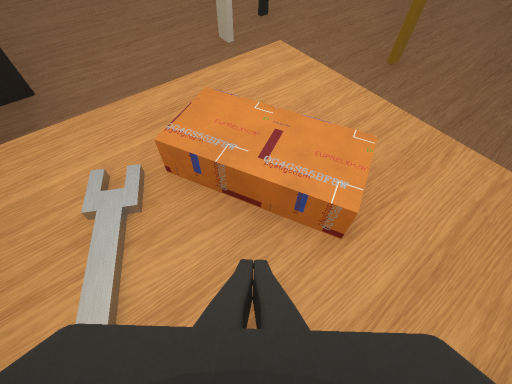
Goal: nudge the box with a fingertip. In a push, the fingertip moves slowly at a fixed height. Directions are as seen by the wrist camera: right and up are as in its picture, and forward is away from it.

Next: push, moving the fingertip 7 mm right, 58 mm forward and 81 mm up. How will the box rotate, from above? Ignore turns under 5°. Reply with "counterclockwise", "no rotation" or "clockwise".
no rotation

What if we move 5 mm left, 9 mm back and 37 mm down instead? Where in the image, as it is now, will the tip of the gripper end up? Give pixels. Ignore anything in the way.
[244, 339]

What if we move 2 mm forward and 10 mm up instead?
[253, 256]

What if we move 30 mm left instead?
[205, 273]

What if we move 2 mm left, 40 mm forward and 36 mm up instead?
[251, 212]

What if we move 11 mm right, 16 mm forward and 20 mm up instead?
[269, 236]

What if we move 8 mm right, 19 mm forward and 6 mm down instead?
[264, 273]

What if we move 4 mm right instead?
[259, 273]
